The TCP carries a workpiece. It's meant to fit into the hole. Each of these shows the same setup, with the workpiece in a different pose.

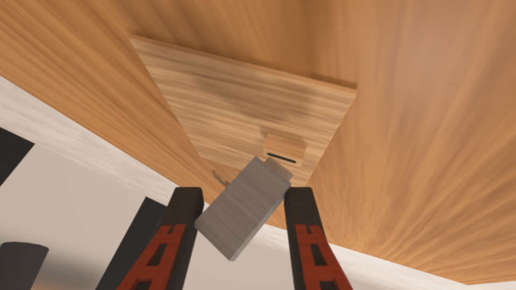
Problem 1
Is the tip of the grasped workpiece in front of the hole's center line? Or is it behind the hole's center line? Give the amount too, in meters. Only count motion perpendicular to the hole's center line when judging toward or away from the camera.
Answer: In front, 0.0074 m

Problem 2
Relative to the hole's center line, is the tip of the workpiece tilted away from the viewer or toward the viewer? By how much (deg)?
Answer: Away, 1°

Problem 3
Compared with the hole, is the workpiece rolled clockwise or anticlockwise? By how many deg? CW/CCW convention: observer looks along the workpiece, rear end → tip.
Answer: 0°
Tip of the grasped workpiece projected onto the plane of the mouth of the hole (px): (285, 151)
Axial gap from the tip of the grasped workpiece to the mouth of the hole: 0.0061 m

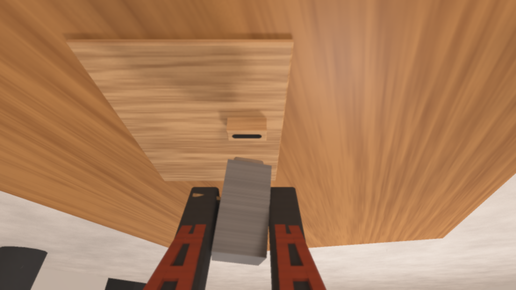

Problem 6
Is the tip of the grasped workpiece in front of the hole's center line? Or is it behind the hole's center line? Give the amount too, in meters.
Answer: In front, 0.0025 m

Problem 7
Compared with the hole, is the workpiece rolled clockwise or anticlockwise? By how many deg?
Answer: Clockwise, 9°
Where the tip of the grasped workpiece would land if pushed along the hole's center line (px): (249, 132)
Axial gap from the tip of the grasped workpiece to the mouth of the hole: 0.0130 m

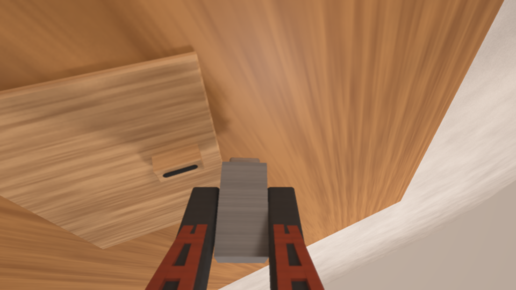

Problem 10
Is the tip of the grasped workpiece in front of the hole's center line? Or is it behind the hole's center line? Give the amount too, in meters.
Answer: Behind, 0.0016 m

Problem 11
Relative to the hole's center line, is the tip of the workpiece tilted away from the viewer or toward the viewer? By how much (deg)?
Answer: Toward, 6°

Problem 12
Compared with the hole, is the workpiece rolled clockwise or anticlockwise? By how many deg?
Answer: Clockwise, 4°
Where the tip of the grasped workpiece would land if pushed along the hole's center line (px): (243, 154)
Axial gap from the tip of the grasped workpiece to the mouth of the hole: 0.0020 m

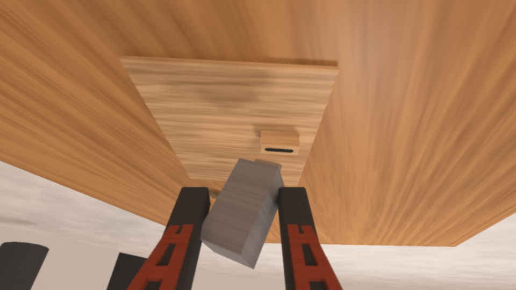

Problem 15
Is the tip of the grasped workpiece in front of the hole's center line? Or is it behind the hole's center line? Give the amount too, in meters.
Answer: In front, 0.0087 m

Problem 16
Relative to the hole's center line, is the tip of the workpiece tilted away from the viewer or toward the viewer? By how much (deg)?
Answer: Away, 4°

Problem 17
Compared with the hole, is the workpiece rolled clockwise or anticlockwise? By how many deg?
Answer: Anticlockwise, 16°
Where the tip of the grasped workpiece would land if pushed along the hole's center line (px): (269, 138)
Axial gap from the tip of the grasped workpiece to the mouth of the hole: 0.0107 m

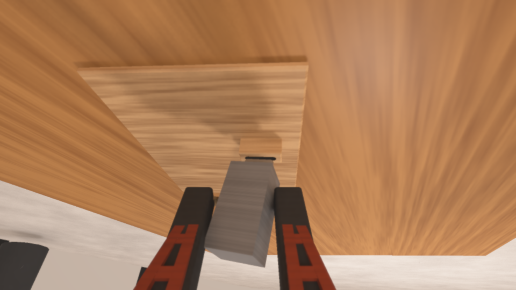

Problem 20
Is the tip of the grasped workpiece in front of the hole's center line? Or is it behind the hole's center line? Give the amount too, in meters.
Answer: In front, 0.0029 m

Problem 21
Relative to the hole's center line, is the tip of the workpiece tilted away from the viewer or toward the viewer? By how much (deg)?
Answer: Away, 2°

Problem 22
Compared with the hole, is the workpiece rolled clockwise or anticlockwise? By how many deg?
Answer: Anticlockwise, 10°
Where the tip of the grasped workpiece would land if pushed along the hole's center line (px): (259, 154)
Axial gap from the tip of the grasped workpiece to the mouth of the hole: 0.0027 m

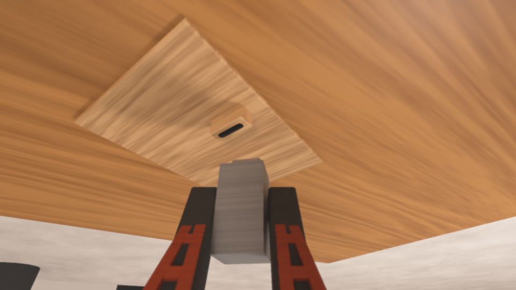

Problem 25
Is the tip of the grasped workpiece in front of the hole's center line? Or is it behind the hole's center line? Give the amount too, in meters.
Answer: Behind, 0.0031 m

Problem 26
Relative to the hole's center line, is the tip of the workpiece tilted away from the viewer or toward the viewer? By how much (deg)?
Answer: Toward, 1°

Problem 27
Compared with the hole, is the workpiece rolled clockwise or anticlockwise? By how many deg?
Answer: Clockwise, 26°
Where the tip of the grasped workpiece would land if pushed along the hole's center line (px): (246, 136)
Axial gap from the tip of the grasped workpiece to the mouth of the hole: 0.0118 m

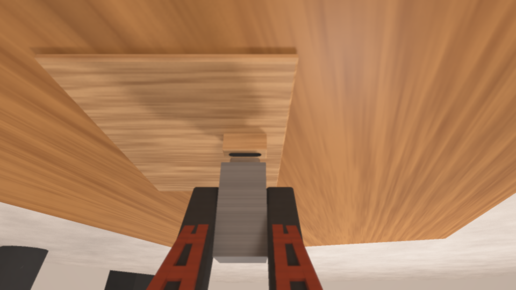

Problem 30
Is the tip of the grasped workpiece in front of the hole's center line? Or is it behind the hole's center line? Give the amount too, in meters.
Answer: 0.0000 m

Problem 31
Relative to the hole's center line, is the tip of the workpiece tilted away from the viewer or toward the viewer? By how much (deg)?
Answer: 0°

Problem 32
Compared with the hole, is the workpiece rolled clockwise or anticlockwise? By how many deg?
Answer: 0°
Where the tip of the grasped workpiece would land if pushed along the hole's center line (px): (245, 154)
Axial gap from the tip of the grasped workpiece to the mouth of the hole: 0.0018 m

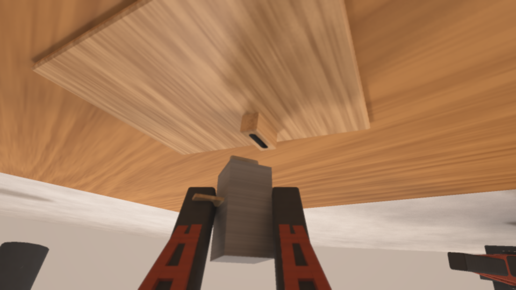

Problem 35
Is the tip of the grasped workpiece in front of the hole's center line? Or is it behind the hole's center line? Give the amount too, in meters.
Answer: Behind, 0.0029 m

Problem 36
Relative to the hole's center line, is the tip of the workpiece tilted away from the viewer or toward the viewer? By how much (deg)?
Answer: Away, 7°

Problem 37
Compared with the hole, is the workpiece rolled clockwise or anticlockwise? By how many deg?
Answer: Anticlockwise, 38°
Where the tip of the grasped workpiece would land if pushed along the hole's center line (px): (246, 143)
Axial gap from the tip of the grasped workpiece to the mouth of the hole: 0.0067 m
